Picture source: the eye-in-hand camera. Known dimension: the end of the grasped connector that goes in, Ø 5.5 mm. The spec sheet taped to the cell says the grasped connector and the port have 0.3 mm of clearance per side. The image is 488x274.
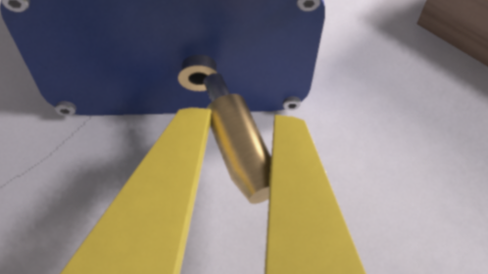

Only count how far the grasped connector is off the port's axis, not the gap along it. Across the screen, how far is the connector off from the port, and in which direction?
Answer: 4 mm to the right
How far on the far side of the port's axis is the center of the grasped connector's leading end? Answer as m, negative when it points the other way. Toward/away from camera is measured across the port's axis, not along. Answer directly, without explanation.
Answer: -0.003
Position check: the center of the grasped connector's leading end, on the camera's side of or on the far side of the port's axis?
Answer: camera's side
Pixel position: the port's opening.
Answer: (198, 78)
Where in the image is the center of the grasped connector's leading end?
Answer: (212, 77)
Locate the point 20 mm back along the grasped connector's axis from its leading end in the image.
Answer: (236, 134)
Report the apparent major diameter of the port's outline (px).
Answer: 22
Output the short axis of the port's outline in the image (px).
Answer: 13
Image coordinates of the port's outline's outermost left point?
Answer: (187, 78)
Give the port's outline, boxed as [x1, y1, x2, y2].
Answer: [187, 71, 209, 85]
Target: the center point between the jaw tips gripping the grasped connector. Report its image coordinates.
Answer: (242, 117)
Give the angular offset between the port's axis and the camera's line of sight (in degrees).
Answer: 52
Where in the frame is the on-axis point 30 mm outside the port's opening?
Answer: (195, 175)
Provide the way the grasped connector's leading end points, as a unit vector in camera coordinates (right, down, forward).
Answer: [-0.40, -0.71, 0.58]
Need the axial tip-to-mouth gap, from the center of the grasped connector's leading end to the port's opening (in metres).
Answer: 0.002
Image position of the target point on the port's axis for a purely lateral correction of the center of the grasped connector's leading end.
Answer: (198, 83)
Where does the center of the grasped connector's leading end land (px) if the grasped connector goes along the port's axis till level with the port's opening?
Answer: (212, 72)
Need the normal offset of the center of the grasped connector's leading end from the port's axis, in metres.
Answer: 0.005
